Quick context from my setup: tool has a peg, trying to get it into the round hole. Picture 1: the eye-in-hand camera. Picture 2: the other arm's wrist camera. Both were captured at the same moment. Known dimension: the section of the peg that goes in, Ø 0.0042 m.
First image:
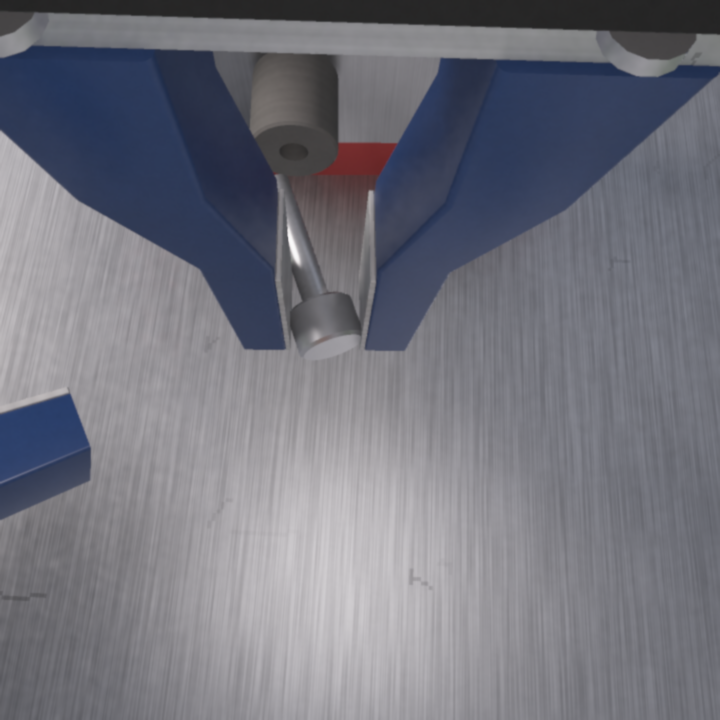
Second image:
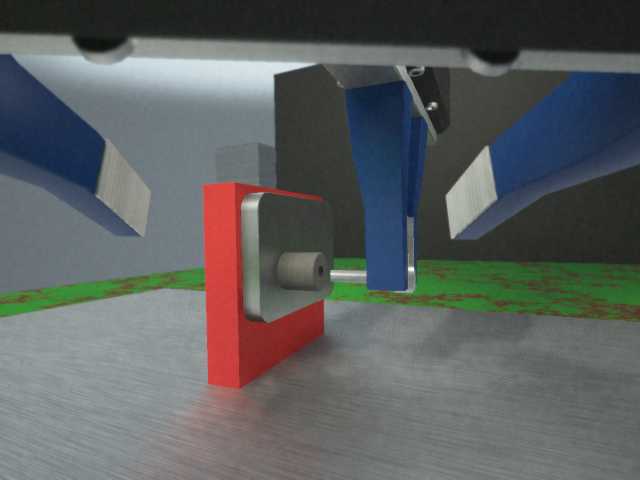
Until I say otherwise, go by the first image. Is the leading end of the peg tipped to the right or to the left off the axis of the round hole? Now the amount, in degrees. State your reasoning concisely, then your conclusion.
Leading end at (275, 182)
20 mm back along its center line: (315, 296)
If it were straight, that would be at (271, 300)
The difference has a component of 43.7 px to the right
At about 6.85 px/mm, that's 43.7 / 6.85 = 6.4 mm
Its rear end leans asin(6.4 / 20) = 19° that way, so its leading end points to the left
Answer: 19° left
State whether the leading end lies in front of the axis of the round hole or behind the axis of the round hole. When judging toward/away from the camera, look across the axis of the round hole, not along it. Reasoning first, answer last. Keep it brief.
The first image: leading end at (275, 182), round hole at (293, 152)
The second image: leading end at (330, 275), round hole at (320, 271)
Let g be the gap along the axis, d the offset away from the first image's camera, and s the offset to the right in the first image
s ≈ -2.6 mm
In the first image it looks 4.6 mm out along the axis: 0.81 g + 0.58 d + 0.01 s = 4.6
In the second image it looks 1.2 mm across the axis (down is positive): 1.0 d - 0.01 s = 1.2
Solving: g = 4.9 mm, d = 1.2 mm
Answer: Behind
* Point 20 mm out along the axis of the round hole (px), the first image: (290, 267)
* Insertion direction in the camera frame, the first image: [-0.01, -0.95, 0.32]
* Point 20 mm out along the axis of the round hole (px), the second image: (375, 273)
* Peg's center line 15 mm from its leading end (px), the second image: (374, 277)
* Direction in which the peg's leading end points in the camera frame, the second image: [-1.00, -0.03, 0.08]
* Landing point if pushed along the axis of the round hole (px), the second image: (317, 275)
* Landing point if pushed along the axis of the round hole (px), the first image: (276, 155)
